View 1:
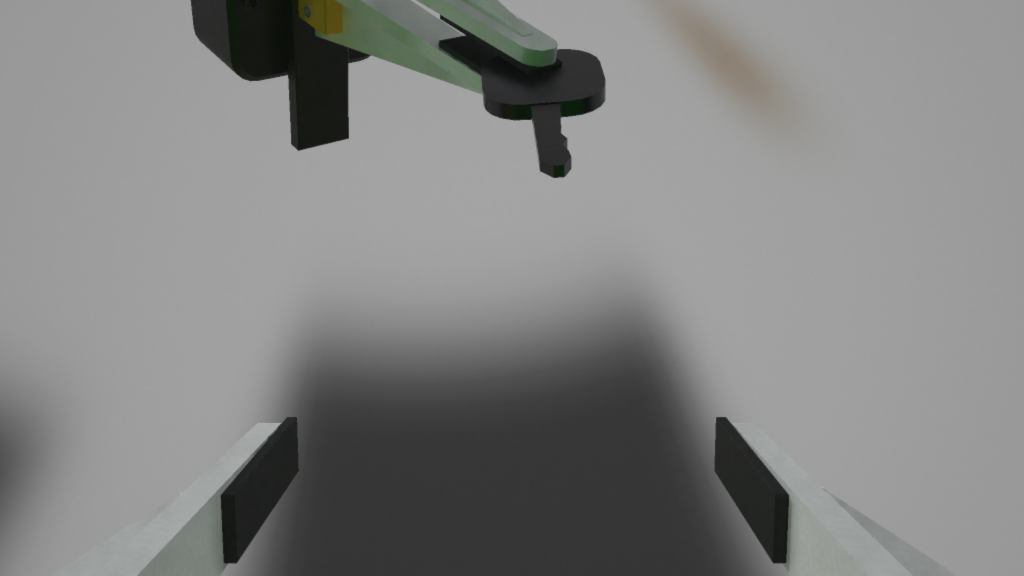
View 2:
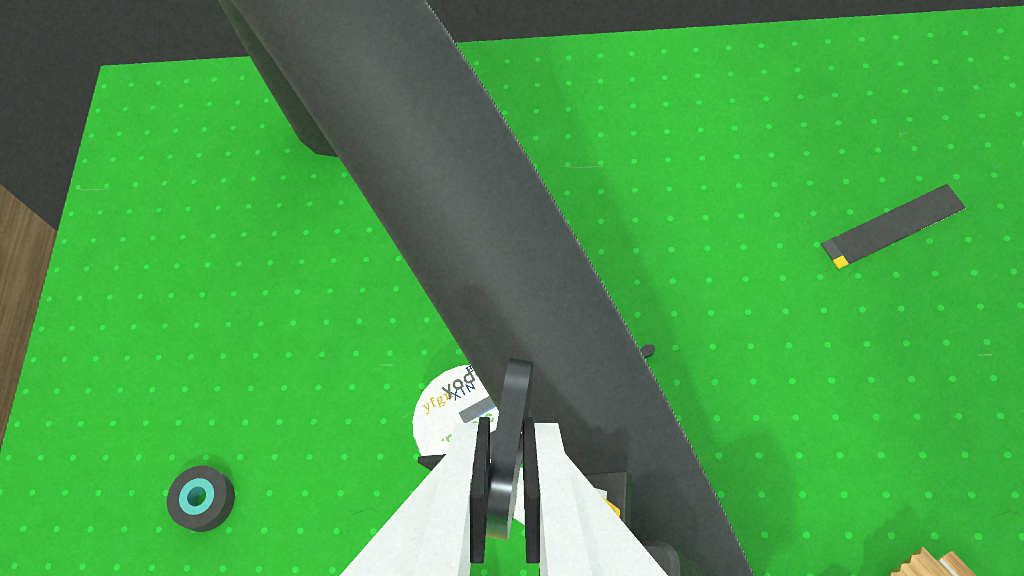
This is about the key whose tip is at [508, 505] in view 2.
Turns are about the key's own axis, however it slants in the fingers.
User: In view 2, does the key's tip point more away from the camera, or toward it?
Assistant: Away
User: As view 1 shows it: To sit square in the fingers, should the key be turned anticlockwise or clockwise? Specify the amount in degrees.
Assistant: Clockwise, 9 deg
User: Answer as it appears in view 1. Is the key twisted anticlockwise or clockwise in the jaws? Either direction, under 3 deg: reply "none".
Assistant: Anticlockwise
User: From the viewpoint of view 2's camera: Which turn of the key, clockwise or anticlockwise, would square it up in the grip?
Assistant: Anticlockwise
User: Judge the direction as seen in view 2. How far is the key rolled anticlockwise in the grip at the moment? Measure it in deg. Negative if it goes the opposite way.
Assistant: -9
